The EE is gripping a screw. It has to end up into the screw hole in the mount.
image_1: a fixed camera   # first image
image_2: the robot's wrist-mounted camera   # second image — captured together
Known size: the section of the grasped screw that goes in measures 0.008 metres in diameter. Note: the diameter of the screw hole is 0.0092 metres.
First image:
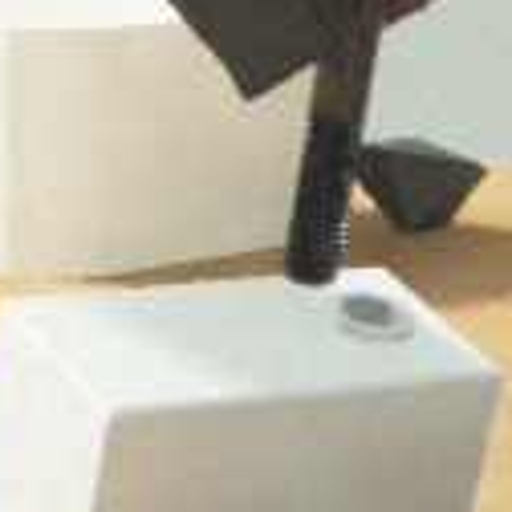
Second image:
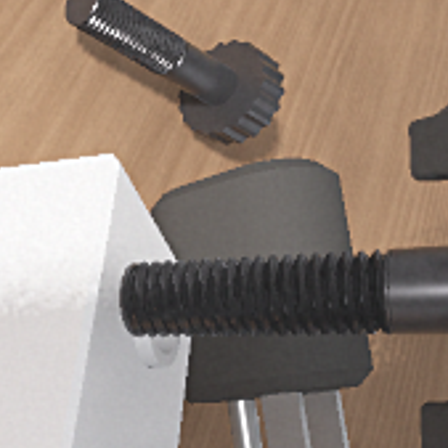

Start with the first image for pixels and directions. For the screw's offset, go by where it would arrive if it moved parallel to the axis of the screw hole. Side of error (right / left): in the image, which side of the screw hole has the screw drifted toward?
Left
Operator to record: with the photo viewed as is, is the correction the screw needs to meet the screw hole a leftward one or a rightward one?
Rightward
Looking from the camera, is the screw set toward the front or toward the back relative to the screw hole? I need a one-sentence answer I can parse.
It is set toward the back.
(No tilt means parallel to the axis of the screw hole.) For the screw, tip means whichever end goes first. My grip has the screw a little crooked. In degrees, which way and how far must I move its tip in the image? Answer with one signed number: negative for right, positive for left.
2°
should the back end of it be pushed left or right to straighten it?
right
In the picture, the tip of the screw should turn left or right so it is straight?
left
